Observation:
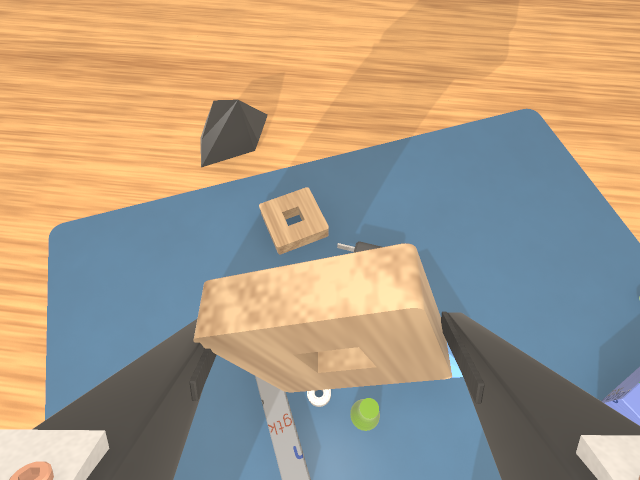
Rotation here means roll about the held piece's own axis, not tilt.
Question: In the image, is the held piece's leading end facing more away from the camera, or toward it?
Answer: Away

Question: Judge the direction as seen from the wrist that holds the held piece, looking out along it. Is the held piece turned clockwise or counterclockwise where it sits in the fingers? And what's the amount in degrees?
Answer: 20 degrees counterclockwise

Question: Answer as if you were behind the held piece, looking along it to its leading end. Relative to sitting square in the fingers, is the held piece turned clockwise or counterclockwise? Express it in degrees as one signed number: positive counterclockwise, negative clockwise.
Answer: 20

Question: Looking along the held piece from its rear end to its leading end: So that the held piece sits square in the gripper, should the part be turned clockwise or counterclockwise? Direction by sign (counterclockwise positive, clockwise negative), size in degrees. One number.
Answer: -20

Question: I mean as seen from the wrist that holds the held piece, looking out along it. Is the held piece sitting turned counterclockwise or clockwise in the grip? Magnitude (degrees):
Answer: 20 degrees counterclockwise
